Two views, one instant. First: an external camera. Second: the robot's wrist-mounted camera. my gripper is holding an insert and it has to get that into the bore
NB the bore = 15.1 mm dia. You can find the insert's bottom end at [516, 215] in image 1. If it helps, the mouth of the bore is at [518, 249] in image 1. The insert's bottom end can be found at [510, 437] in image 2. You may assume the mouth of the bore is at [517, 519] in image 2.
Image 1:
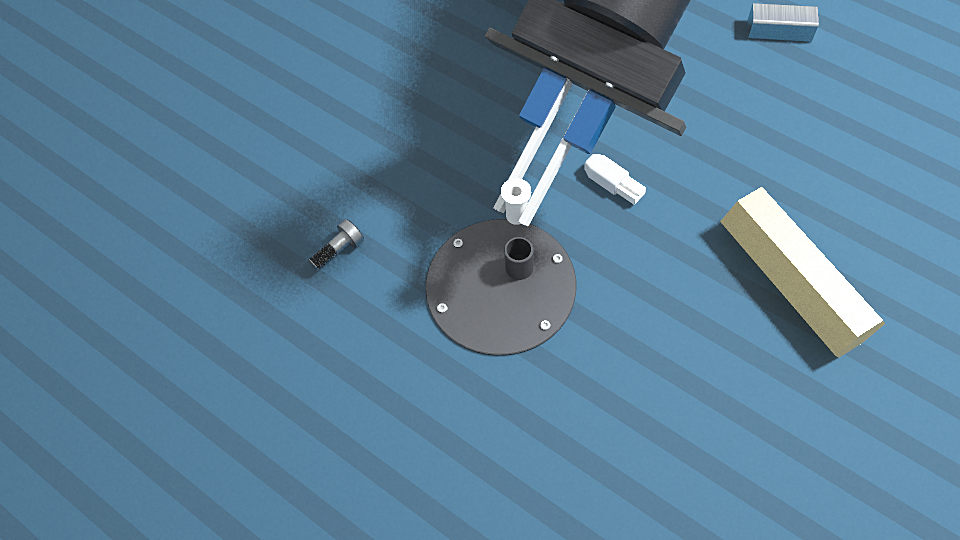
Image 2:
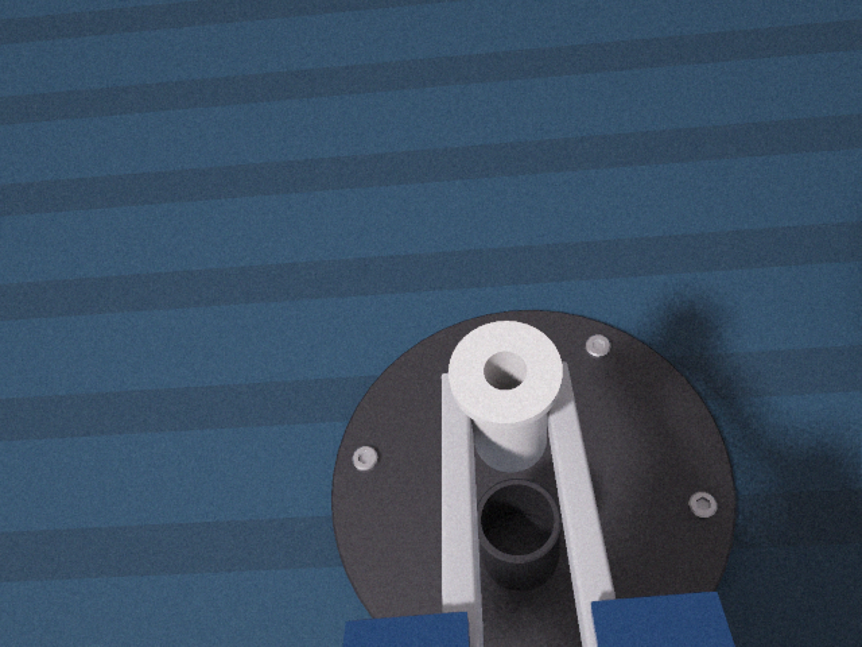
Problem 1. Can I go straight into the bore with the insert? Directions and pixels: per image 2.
Yes. It's lined up and straight, so push it straight in.
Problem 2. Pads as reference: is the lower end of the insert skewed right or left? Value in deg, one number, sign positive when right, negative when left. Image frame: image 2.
-1
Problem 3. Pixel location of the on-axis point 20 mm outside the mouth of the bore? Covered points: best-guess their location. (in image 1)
[518, 233]
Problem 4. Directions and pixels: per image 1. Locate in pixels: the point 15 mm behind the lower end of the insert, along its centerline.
[516, 201]
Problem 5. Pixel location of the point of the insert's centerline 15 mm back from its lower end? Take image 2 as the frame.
[507, 400]
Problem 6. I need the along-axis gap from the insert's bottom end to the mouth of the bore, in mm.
41.9
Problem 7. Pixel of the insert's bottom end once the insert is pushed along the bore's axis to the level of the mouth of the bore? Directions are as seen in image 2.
[516, 515]
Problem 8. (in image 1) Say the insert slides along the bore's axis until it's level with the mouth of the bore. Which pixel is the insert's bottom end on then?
[518, 250]
